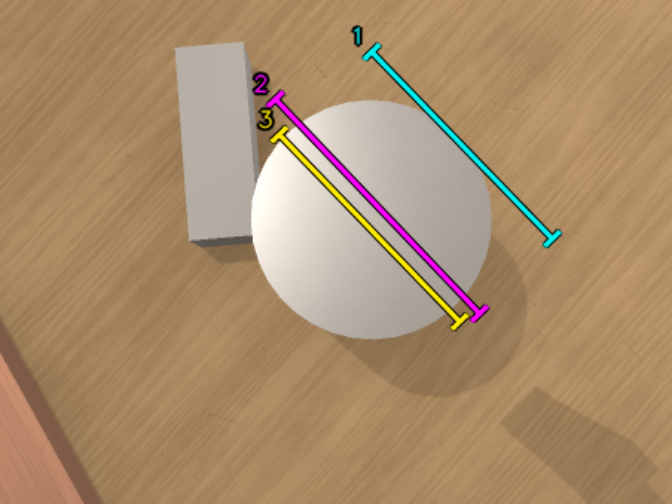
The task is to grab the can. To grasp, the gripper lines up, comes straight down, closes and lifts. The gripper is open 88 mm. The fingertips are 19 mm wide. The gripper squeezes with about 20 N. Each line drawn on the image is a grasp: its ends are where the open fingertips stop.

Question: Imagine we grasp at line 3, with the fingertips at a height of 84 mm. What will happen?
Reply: It's held firmly, and lifts cleanly.
